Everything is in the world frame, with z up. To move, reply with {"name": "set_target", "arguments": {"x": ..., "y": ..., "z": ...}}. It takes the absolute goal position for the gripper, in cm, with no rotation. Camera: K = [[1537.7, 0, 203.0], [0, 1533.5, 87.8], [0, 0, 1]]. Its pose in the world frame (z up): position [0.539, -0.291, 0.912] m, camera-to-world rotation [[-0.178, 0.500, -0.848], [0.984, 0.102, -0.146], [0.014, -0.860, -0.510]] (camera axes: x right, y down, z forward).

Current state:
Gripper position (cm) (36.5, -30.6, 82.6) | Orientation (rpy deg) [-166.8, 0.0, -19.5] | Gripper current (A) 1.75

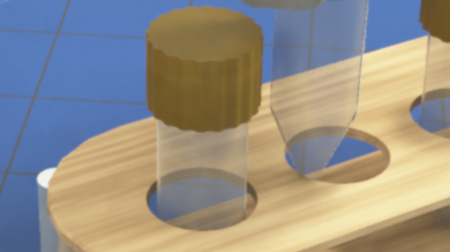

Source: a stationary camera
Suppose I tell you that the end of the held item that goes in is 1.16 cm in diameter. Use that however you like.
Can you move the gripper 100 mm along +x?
{"name": "set_target", "arguments": {"x": 46.5, "y": -30.6, "z": 82.6}}
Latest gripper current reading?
1.75 A
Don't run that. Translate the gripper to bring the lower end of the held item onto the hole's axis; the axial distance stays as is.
{"name": "set_target", "arguments": {"x": 35.9, "y": -30.3, "z": 82.6}}
